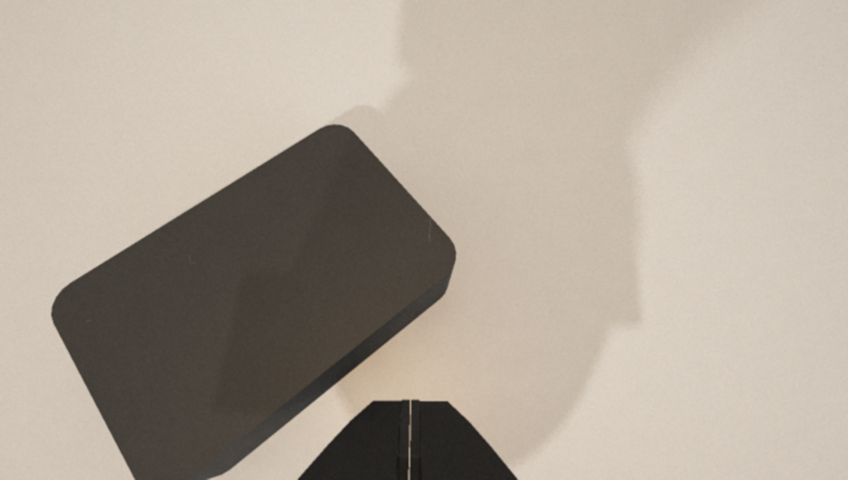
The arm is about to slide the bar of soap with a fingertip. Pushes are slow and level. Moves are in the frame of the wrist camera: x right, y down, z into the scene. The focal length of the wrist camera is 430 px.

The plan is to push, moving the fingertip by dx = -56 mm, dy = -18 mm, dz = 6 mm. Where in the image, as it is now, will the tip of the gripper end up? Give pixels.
(202, 333)

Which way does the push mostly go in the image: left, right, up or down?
left

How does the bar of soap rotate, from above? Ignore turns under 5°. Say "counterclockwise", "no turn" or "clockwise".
clockwise
